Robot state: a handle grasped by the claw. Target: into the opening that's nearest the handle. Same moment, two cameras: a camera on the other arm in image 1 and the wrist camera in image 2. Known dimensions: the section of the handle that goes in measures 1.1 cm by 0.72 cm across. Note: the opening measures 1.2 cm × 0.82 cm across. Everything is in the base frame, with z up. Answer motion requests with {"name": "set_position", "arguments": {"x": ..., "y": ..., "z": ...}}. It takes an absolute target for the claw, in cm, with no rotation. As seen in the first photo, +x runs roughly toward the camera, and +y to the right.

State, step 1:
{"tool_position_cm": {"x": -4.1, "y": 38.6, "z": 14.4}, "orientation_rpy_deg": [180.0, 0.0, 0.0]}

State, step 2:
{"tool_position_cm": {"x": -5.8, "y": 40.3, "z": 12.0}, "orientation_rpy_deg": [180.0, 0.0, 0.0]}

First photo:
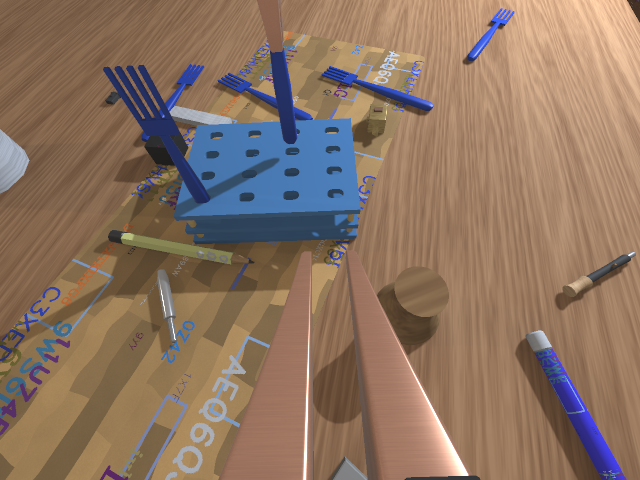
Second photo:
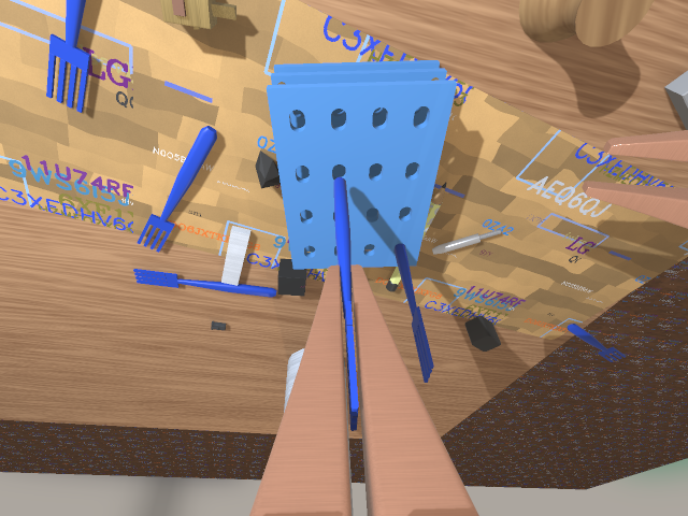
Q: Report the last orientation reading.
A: [180.0, 0.0, 0.0]
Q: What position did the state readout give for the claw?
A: {"x": -5.8, "y": 40.3, "z": 12.0}
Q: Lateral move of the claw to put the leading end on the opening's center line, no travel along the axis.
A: {"name": "set_position", "arguments": {"x": -5.8, "y": 40.3, "z": 12.0}}
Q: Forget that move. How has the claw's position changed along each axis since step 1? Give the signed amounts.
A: {"x": -1.7, "y": 1.7, "z": -2.4}
